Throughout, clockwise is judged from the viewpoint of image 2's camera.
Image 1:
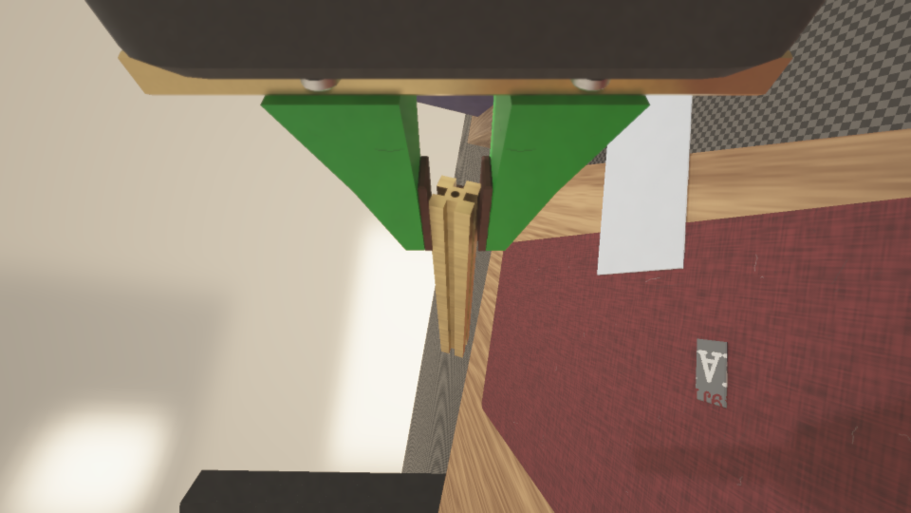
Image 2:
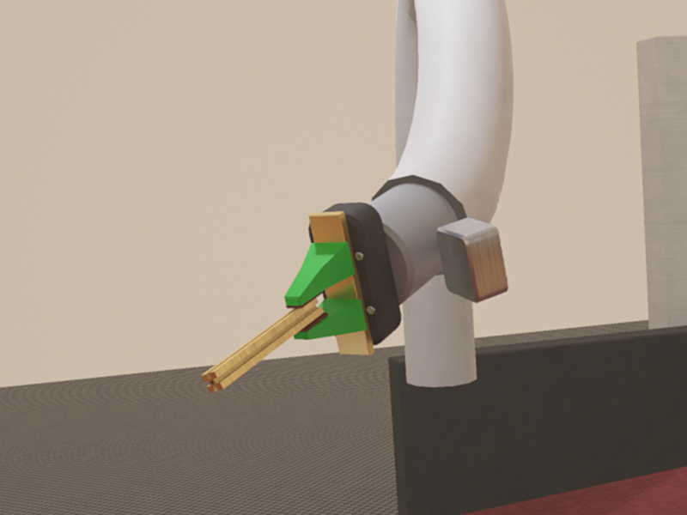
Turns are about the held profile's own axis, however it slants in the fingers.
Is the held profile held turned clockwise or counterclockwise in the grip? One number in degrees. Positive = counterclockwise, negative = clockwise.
+17
